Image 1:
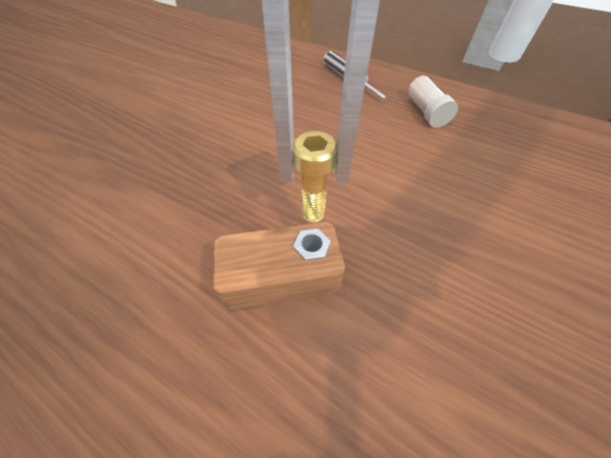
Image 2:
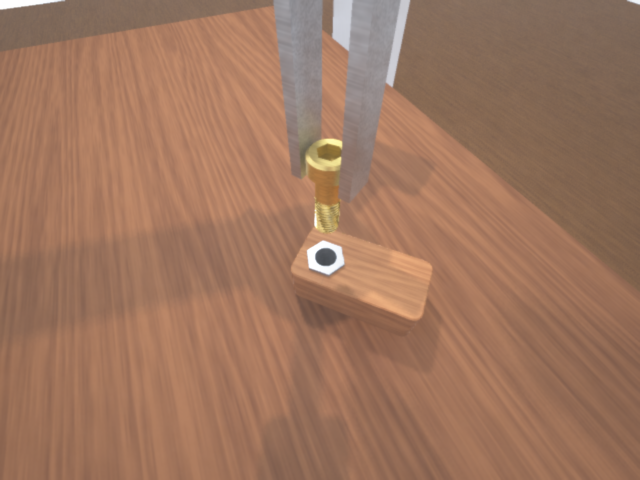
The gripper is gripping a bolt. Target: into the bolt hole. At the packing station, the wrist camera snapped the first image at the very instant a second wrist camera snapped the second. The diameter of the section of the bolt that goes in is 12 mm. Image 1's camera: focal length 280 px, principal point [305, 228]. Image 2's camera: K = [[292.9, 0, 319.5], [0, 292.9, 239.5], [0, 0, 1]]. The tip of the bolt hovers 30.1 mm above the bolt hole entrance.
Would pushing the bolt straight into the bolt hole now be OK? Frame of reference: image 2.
Yes. It's lined up and straight, so slide it straight in.
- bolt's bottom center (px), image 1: [313, 213]
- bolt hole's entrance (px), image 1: [311, 242]
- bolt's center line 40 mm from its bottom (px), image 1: [314, 154]
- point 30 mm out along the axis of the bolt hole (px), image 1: [313, 213]
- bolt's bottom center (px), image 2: [326, 225]
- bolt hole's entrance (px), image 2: [325, 256]
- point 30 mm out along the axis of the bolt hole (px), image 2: [326, 225]
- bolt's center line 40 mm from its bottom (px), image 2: [329, 163]
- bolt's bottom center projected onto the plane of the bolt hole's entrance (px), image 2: [325, 256]
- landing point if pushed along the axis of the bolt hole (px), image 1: [312, 243]
